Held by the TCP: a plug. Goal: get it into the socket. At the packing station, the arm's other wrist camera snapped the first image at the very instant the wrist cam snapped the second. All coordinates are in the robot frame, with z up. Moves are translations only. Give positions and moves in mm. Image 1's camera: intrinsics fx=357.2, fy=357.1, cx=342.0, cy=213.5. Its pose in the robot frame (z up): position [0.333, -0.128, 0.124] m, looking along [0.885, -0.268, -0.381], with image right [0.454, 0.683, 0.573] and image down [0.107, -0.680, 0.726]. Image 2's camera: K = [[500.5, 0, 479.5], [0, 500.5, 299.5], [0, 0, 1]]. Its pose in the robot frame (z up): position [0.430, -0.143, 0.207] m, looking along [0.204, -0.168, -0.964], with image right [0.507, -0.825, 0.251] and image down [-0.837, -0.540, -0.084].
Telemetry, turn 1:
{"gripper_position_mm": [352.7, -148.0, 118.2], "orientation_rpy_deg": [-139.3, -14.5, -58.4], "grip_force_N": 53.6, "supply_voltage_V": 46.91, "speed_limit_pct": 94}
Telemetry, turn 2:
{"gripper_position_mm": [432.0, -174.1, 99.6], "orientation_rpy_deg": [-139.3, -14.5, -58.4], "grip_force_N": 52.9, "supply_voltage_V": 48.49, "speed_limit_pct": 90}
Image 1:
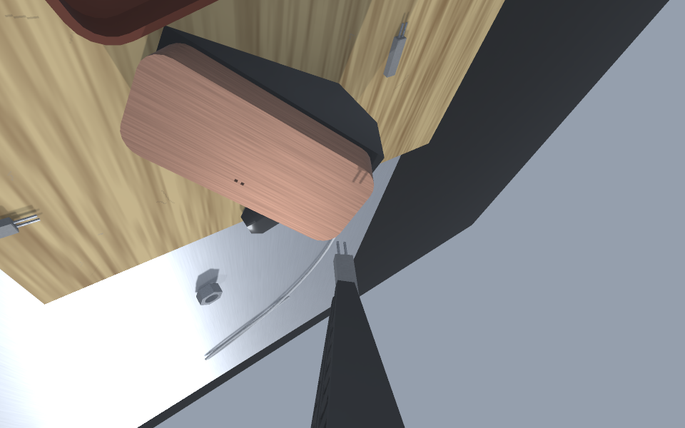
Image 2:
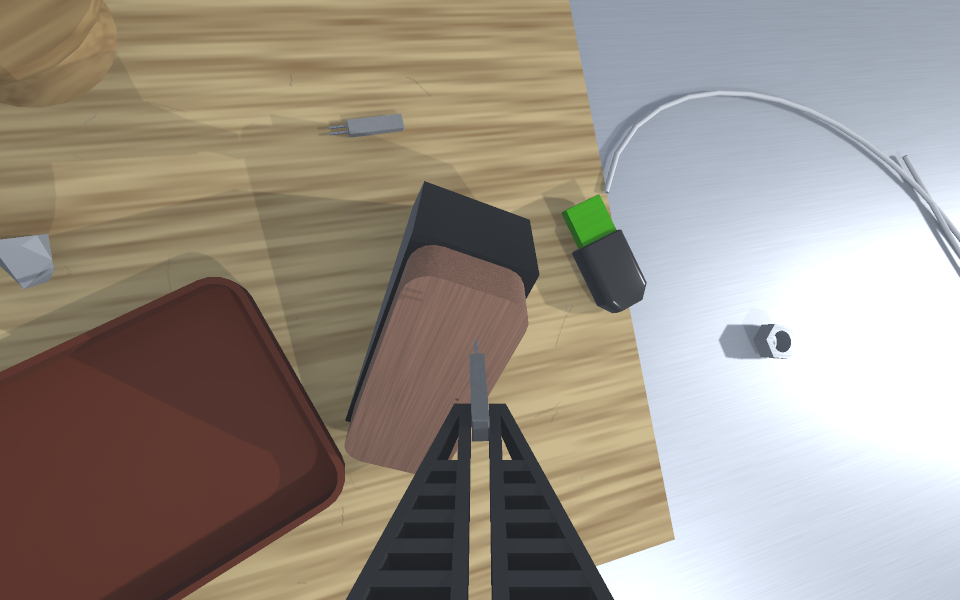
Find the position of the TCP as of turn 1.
[352.7, -148.0, 118.2]
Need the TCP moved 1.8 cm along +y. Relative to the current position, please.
[0.0, 18.0, 0.0]
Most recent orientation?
[-139.3, -14.5, -58.4]
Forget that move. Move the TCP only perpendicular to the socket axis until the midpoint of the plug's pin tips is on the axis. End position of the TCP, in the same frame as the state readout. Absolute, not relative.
[406.1, -189.7, 72.6]
